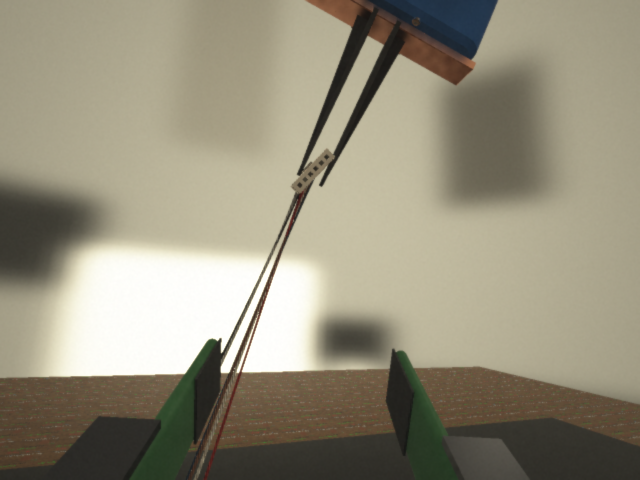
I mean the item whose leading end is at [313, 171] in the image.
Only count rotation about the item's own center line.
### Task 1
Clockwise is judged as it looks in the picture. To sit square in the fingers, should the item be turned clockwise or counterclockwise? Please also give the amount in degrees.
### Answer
counterclockwise, 18 degrees

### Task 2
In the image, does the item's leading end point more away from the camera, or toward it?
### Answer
toward

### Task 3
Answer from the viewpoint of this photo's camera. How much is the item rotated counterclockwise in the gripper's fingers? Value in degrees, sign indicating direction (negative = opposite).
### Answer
-18

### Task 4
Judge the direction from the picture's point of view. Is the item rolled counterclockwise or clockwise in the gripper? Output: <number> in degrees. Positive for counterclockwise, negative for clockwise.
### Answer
-18
